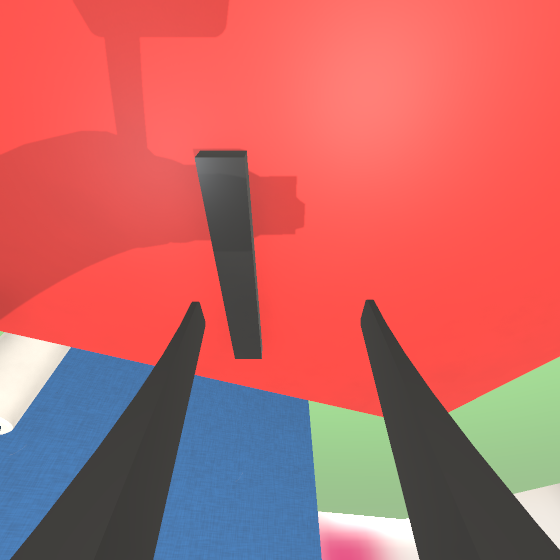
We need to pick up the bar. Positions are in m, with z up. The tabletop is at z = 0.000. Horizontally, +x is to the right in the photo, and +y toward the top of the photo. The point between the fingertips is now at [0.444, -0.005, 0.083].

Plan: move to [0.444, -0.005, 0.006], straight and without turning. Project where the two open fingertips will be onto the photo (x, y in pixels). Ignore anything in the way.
[227, 227] and [335, 226]

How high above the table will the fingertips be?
0.006 m

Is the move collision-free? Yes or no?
No
